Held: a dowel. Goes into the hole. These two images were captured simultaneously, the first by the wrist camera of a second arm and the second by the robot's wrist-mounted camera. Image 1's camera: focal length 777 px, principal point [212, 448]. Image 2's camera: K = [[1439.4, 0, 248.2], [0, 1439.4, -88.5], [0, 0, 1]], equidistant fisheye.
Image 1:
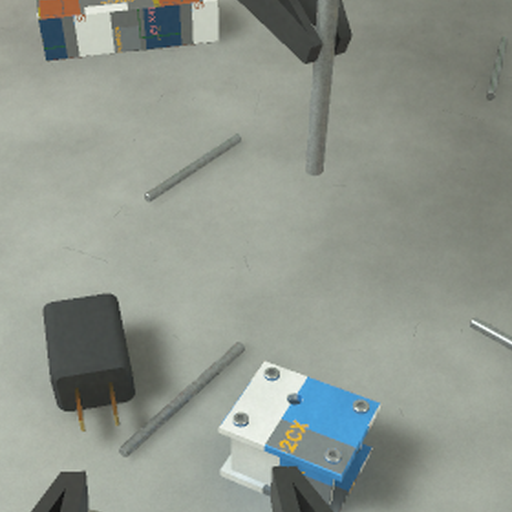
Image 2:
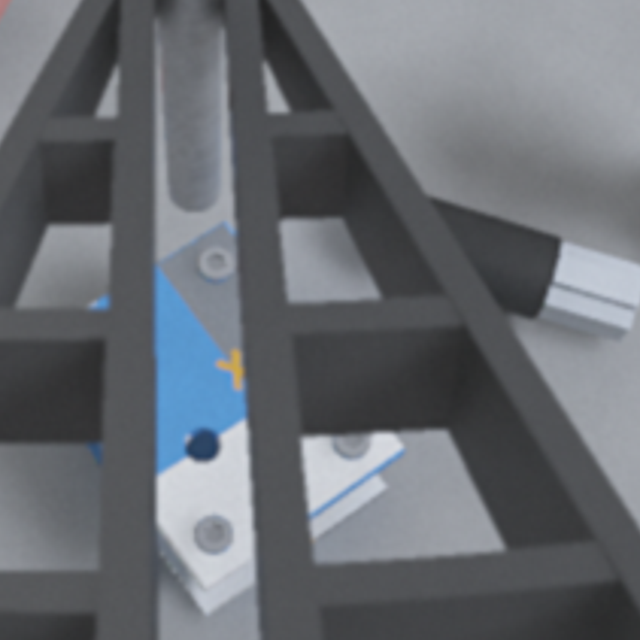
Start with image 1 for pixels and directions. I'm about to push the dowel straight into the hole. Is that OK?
Yes. It's lined up and straight, so guide it straight in.
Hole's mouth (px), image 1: [294, 398]
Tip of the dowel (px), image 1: [314, 171]
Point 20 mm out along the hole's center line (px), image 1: [298, 357]
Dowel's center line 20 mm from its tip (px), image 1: [320, 95]
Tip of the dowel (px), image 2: [194, 190]
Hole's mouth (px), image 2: [202, 445]
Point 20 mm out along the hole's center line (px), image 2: [200, 406]
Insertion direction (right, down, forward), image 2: [-0.02, 0.59, 0.81]
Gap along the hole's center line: 87 mm
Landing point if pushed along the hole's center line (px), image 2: [203, 443]
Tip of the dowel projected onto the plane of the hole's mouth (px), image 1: [294, 399]
